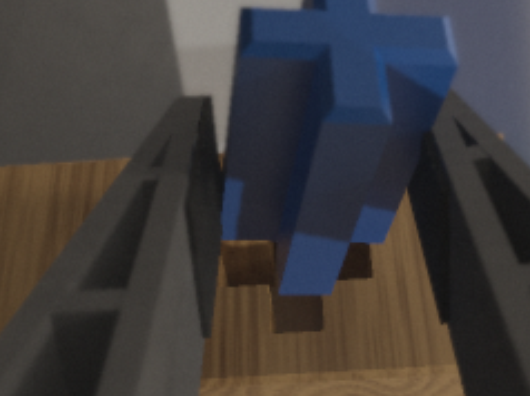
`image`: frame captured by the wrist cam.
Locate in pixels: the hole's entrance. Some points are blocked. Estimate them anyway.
[293, 259]
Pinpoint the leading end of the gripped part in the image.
[299, 223]
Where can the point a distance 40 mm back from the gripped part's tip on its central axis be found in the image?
[348, 34]
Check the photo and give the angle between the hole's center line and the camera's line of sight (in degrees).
26.9 degrees
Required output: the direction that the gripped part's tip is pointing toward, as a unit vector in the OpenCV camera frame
[-0.11, 0.59, 0.80]
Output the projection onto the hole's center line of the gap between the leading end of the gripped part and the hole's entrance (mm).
14.1 mm
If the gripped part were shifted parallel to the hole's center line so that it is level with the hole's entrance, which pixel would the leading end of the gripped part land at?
[304, 268]
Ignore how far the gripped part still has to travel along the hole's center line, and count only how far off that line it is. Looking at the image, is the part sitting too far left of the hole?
No
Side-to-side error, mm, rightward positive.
1.4 mm
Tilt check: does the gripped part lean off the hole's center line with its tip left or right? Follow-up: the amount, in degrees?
left, 10.3 degrees
